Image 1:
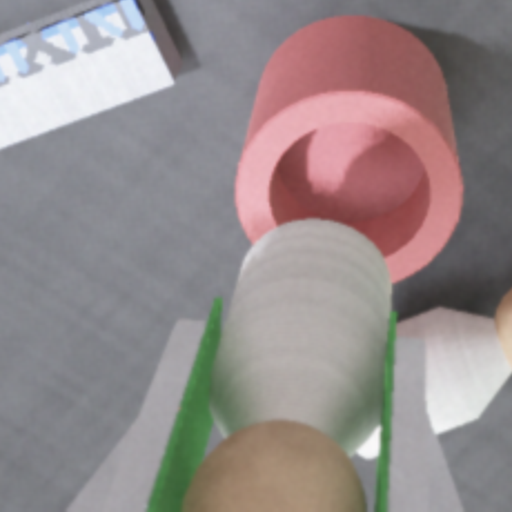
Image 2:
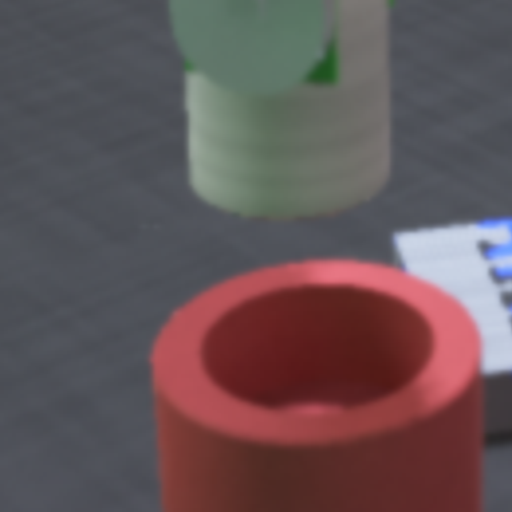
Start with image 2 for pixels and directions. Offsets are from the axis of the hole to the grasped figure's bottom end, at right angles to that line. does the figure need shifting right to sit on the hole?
yes
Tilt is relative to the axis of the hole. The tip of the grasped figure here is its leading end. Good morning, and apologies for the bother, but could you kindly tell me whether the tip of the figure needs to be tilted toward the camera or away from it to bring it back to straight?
Away
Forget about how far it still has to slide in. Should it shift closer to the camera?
Yes
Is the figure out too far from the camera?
Yes
